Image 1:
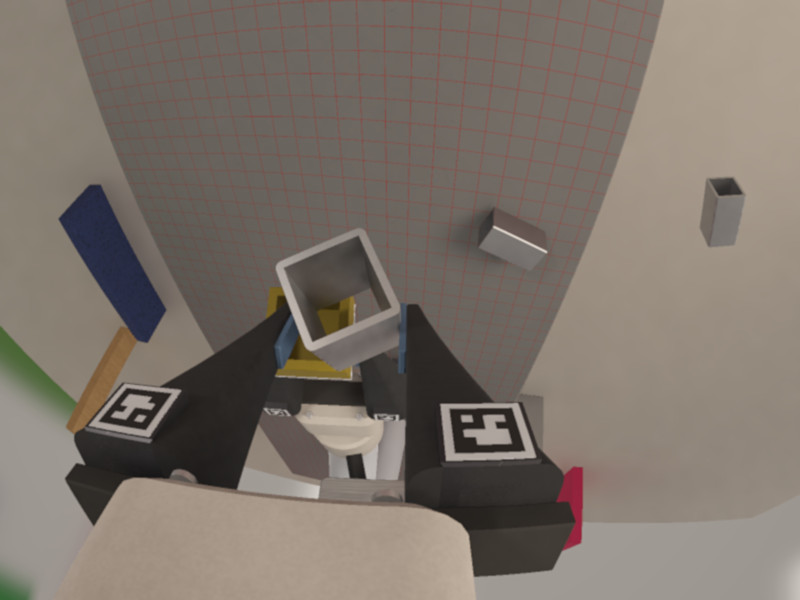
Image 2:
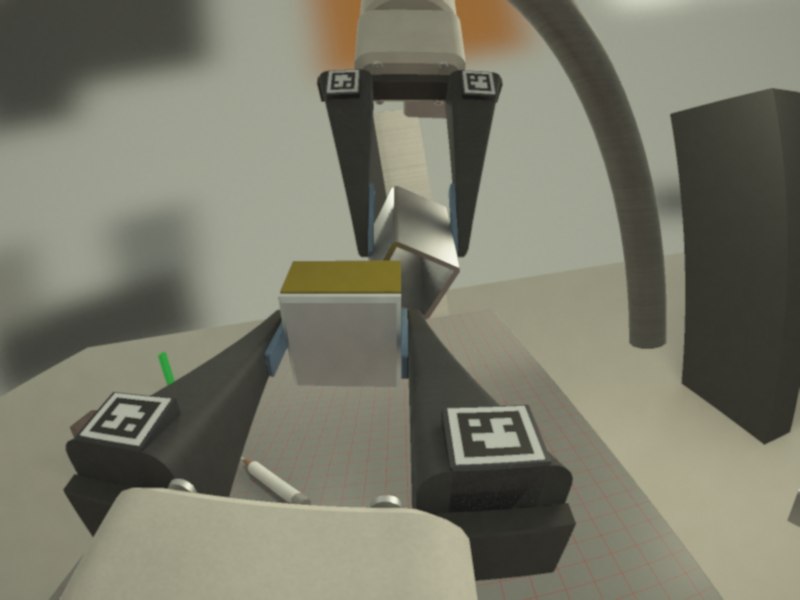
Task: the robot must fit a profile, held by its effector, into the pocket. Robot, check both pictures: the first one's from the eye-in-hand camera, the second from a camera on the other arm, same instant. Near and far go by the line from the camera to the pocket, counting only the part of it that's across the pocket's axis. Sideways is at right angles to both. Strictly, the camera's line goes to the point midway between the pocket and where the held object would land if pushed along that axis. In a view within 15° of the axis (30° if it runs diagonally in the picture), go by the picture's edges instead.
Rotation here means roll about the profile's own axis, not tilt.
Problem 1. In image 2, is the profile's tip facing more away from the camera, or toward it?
Toward

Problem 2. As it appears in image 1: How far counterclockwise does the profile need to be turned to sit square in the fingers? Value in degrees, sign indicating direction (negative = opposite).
-25

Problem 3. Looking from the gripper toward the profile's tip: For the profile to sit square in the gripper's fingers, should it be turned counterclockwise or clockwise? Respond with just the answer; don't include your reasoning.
Clockwise

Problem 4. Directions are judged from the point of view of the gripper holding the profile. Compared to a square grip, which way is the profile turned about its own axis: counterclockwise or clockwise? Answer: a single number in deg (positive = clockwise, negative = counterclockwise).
-25
